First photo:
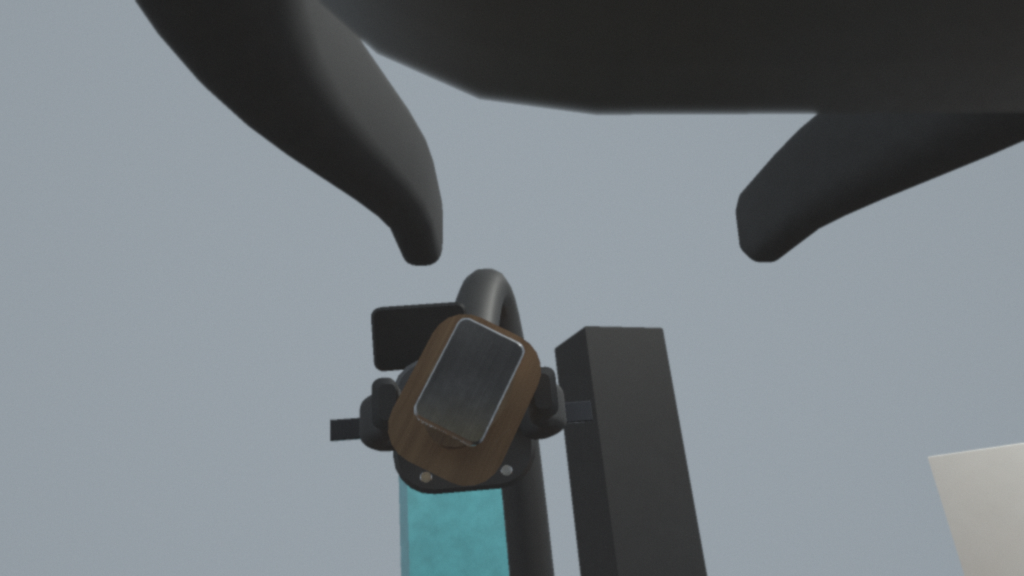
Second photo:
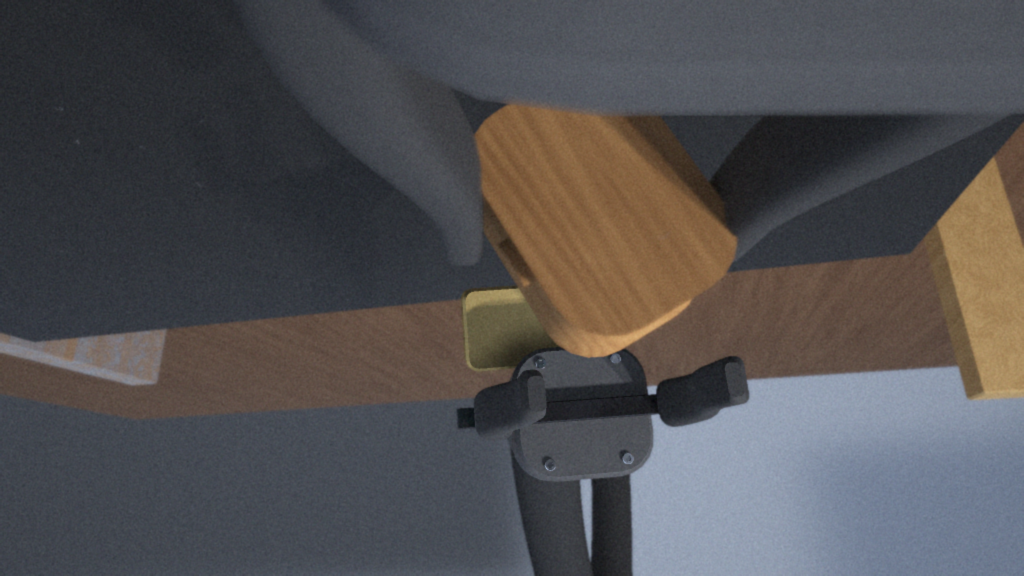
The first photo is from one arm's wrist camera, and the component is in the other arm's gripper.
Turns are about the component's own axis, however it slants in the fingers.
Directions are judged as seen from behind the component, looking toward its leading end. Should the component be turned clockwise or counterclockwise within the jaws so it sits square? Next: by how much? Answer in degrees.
30 degrees clockwise

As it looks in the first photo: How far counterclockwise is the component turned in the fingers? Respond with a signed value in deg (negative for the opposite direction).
-30

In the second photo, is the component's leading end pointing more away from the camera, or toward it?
away

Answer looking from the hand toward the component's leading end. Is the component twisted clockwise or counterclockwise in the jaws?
counterclockwise
